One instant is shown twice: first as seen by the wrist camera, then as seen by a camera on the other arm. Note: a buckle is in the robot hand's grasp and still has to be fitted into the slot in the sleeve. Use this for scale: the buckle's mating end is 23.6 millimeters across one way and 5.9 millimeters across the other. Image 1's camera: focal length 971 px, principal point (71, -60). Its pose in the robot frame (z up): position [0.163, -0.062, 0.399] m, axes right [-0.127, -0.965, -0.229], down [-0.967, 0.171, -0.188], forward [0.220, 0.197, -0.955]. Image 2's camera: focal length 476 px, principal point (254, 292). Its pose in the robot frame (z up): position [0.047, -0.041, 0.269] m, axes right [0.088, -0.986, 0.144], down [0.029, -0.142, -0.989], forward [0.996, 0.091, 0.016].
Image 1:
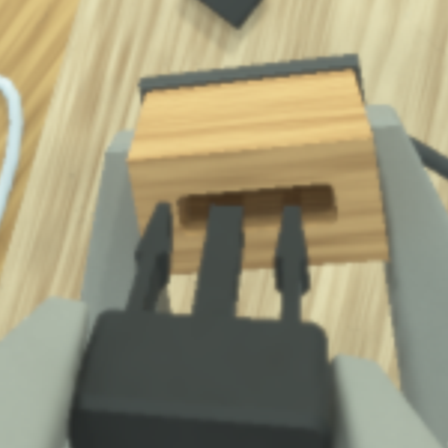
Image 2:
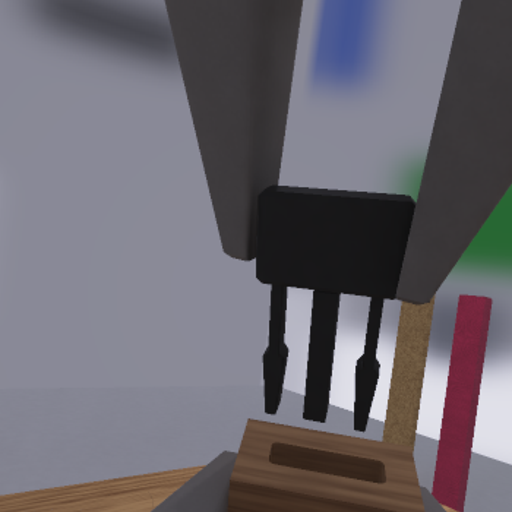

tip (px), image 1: (227, 222)
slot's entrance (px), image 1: (256, 209)
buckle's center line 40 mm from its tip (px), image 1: (201, 399)
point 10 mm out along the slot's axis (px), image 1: (256, 241)
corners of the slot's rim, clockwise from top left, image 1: (175, 195), (333, 182), (339, 224), (182, 236)
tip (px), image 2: (315, 414)
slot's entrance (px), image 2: (326, 462)
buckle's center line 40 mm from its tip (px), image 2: (332, 233)
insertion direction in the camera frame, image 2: [-0.08, 0.92, 0.37]
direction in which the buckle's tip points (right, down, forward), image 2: [-0.03, 0.93, 0.37]
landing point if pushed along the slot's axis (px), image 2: (310, 449)
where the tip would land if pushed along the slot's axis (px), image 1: (229, 193)
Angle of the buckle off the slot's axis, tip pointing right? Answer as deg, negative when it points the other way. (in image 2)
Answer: 3
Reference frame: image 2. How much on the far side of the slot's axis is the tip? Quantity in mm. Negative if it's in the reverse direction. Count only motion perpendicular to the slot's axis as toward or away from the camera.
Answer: 2.9
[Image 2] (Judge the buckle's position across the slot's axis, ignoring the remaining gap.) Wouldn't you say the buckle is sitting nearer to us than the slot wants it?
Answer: No
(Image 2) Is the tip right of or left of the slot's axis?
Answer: left
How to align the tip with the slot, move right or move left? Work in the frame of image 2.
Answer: right
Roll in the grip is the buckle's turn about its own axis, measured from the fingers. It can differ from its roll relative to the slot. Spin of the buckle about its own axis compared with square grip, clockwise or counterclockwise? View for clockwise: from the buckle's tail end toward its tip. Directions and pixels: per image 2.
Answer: counterclockwise
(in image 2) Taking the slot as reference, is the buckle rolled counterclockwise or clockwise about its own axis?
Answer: clockwise
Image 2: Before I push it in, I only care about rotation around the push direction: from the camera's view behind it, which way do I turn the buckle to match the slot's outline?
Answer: Counterclockwise
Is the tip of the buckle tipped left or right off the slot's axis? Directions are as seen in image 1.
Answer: right
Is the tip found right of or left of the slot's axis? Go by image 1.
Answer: left
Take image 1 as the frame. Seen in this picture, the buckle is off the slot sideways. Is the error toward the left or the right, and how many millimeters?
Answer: Toward the left, 4.3 mm
